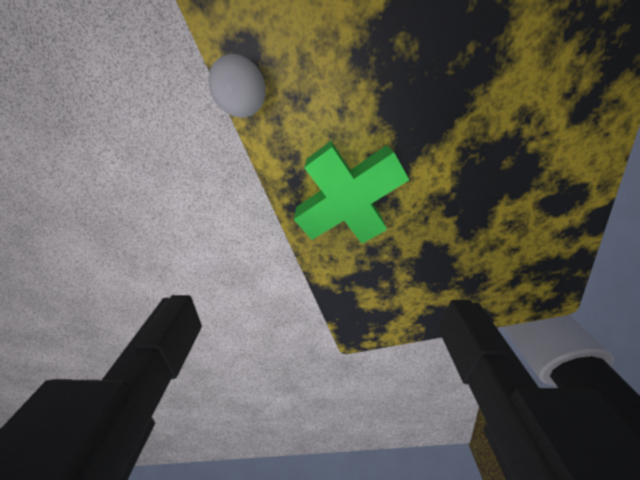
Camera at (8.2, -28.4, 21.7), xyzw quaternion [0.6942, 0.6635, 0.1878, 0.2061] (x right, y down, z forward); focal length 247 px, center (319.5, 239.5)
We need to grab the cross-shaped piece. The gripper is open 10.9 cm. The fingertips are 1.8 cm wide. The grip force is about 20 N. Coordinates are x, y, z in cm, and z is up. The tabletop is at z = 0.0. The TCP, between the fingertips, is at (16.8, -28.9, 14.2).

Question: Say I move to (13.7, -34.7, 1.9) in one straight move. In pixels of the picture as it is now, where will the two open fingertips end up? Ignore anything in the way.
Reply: (180, 167) and (316, 169)

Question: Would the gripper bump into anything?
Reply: Yes

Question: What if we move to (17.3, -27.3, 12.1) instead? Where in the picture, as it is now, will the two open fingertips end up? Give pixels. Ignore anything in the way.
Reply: (248, 286) and (456, 289)

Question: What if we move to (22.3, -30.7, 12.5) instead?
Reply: (208, 352) and (383, 355)

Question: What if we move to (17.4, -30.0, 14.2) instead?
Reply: (178, 321) and (416, 325)

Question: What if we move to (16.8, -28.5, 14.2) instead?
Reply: (207, 311) and (454, 315)

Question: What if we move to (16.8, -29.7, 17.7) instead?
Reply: (129, 395) and (464, 401)

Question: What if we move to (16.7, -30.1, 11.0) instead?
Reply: (200, 265) and (397, 268)

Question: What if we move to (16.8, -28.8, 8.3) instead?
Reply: (238, 240) and (408, 242)
